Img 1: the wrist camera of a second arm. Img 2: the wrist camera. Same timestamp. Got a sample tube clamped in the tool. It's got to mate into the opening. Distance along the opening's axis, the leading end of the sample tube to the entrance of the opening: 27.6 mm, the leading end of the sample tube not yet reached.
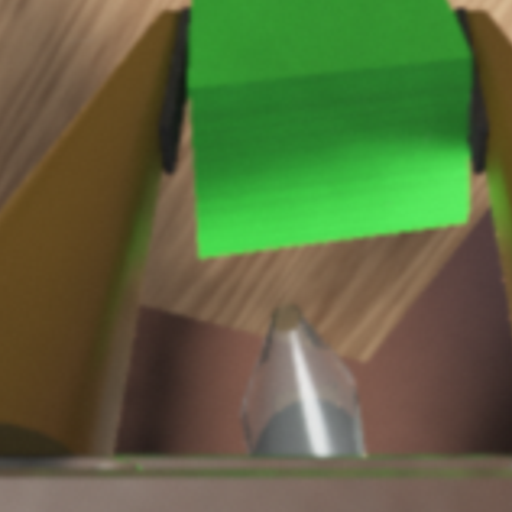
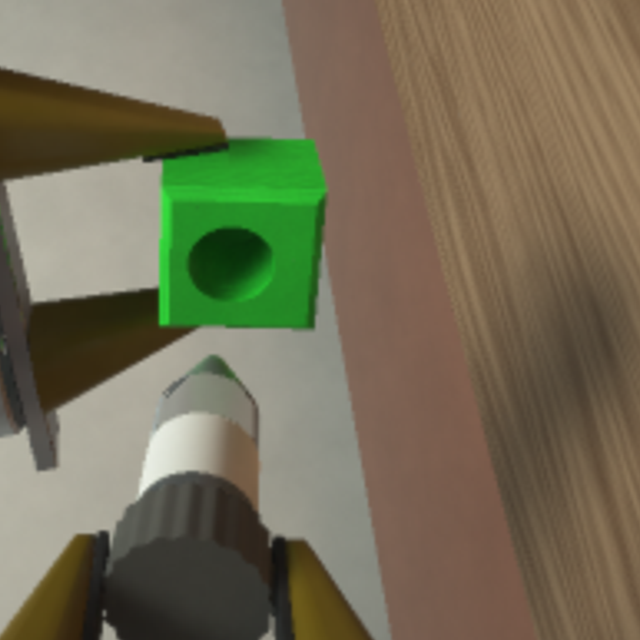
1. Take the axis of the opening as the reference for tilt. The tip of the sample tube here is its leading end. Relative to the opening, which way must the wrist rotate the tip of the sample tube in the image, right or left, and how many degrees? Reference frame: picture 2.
Left, 4 degrees

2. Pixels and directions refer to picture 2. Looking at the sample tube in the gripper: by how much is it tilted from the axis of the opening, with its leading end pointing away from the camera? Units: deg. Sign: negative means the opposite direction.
5

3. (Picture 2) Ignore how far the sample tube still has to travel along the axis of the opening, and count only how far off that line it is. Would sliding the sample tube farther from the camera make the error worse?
Yes

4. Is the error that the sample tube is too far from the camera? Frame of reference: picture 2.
Yes
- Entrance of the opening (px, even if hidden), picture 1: (322, 155)
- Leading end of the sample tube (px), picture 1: (286, 318)
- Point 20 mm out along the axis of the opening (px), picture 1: (324, 253)
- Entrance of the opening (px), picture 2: (231, 265)
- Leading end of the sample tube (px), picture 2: (214, 365)
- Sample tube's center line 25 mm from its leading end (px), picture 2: (204, 444)
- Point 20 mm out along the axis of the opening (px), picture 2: (233, 316)
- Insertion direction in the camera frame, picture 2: [0.01, -0.40, 0.92]
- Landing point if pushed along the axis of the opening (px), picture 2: (213, 289)
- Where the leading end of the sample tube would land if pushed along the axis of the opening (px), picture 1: (281, 181)
